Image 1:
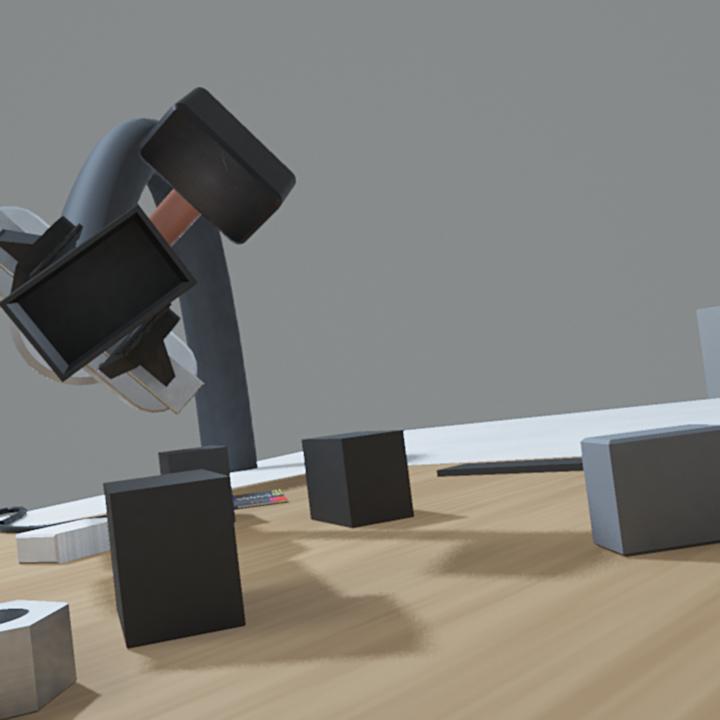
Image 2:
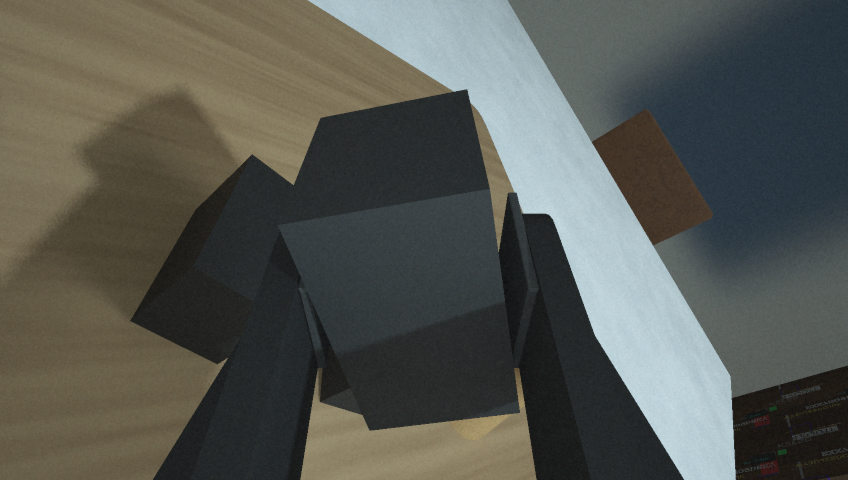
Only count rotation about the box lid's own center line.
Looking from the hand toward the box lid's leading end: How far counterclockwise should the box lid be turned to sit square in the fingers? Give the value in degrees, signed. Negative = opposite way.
-11
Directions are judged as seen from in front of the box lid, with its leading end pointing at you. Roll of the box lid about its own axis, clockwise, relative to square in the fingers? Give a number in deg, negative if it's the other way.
+11
